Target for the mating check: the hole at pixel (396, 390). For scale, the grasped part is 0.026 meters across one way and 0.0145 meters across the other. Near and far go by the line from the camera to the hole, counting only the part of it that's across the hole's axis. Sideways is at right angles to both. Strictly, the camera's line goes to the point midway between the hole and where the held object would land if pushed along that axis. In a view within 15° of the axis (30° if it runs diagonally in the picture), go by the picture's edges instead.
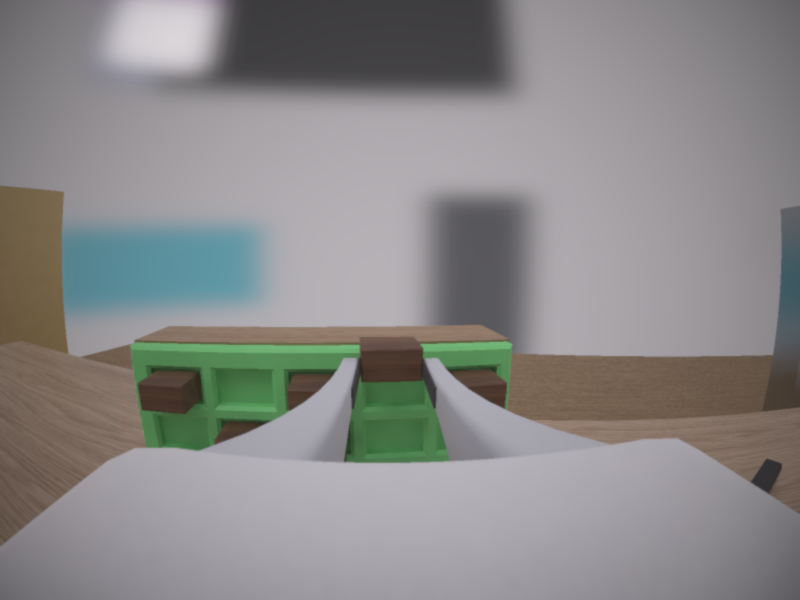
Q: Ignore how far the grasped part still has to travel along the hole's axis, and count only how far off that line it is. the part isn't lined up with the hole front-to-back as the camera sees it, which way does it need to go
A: back, away from the camera

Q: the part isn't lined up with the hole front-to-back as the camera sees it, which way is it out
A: forward, toward the camera

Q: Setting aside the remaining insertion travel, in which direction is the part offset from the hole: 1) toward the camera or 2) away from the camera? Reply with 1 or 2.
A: 1
